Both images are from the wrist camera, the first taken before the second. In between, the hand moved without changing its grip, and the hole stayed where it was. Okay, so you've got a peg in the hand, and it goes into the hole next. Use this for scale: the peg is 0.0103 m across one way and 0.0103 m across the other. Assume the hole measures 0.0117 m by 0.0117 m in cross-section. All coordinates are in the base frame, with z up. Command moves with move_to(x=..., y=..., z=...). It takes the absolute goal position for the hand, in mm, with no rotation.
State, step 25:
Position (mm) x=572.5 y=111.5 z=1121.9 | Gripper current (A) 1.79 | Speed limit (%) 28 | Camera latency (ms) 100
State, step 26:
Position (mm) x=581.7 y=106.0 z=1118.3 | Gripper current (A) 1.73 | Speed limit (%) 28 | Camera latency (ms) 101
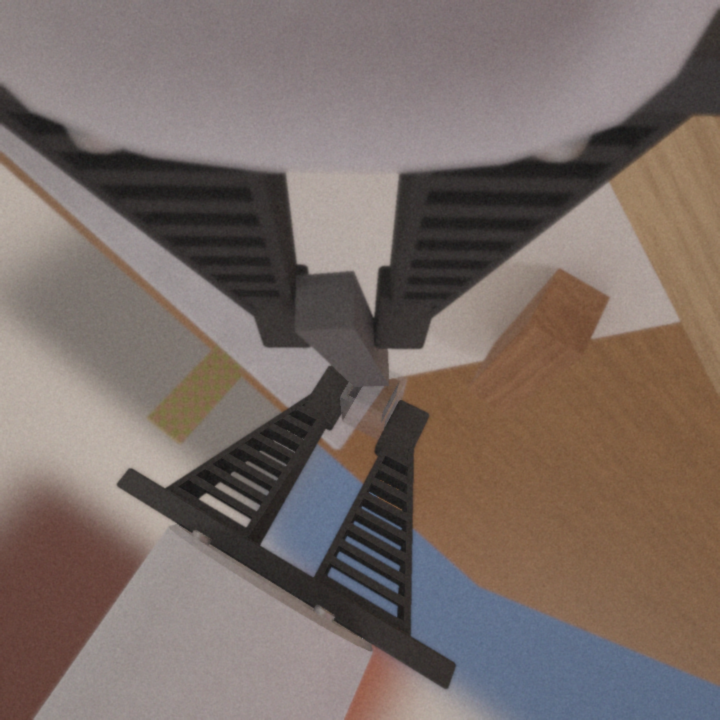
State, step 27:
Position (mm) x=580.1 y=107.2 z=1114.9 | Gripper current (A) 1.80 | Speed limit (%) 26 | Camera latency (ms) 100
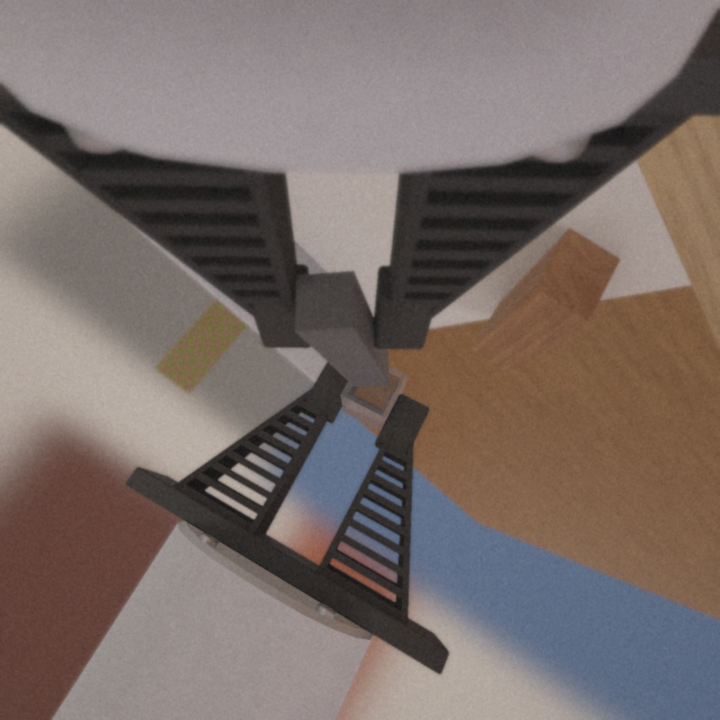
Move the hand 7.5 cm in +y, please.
move_to(x=580.1, y=182.2, z=1114.9)
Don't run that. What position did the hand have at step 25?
x=572.5 y=111.5 z=1121.9
